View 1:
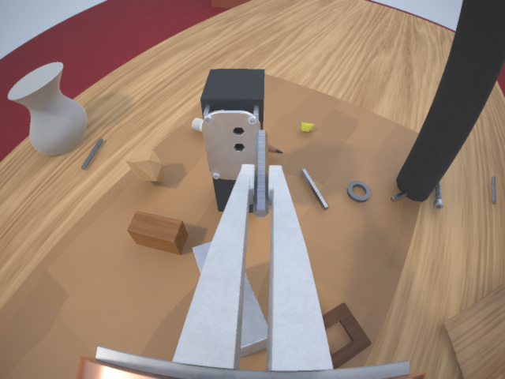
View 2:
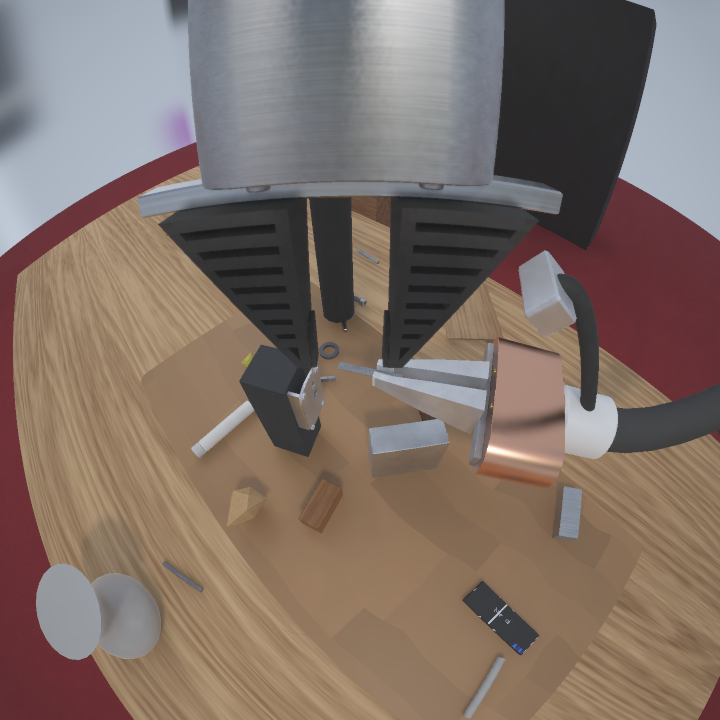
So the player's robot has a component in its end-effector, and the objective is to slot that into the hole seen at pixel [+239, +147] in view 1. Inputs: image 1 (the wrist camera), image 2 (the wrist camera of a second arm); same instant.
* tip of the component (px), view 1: (261, 133)
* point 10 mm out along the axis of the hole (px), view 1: (238, 157)
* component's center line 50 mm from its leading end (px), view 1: (260, 202)
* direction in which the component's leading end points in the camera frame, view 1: [0.03, -0.78, 0.63]
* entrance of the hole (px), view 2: (315, 393)
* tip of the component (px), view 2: (338, 365)
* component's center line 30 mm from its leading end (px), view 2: (372, 372)
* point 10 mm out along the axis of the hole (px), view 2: (325, 396)
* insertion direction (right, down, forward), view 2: [-0.96, -0.22, 0.20]
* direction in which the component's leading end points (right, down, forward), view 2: [-0.96, -0.20, 0.21]
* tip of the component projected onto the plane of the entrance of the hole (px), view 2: (317, 360)
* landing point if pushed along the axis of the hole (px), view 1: (262, 113)
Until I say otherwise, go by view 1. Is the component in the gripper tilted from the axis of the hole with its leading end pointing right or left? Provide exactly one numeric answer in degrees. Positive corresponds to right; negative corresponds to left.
-0.7
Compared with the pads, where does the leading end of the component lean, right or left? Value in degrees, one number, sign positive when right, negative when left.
-1.2
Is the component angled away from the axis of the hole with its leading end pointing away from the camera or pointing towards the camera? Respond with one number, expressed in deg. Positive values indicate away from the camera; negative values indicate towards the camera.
1.3
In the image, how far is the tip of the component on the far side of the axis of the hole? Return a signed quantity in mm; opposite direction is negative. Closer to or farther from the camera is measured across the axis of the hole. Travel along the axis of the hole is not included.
-32
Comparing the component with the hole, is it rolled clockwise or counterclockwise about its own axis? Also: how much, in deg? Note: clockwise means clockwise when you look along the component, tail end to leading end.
Hard to tell from this view: somewhere between 10.0° clockwise and 22.0° counterclockwise. A closer look or another angle would help.
